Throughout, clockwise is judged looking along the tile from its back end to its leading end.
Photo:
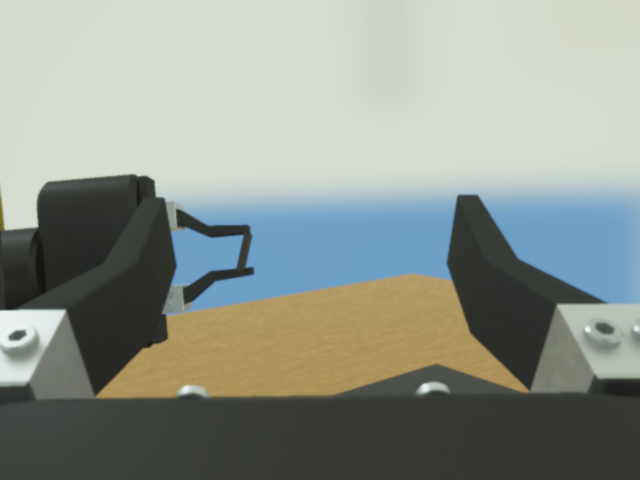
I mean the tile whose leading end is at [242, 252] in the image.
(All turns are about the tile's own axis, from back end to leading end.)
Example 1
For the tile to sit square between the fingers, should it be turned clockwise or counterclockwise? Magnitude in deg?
clockwise, 17°
